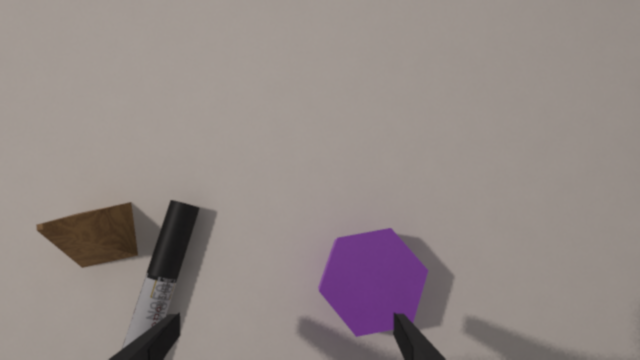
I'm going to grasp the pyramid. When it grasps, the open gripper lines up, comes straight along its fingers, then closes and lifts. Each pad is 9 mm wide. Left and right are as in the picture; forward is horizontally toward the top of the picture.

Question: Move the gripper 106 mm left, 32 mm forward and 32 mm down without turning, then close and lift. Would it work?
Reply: Yes.

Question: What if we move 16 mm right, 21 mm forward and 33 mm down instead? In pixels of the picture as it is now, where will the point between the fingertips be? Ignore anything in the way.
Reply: (324, 268)

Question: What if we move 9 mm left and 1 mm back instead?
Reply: (263, 327)
